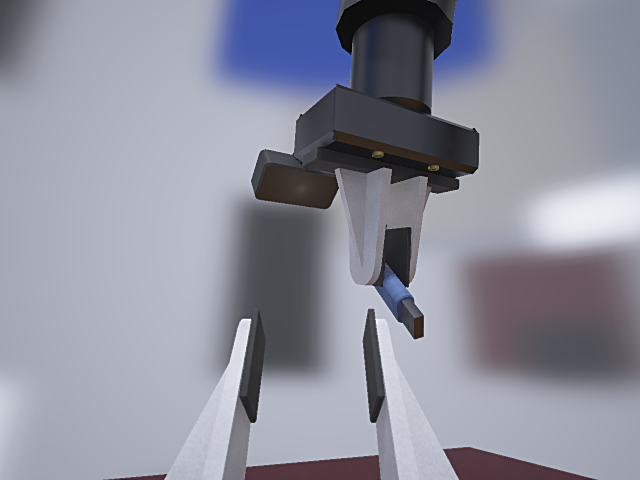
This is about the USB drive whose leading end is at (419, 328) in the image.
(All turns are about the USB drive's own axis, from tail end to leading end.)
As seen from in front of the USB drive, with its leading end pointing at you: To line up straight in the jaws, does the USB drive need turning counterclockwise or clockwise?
clockwise
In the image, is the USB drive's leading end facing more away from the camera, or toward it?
toward
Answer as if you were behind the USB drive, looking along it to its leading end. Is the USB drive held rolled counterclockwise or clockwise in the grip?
clockwise
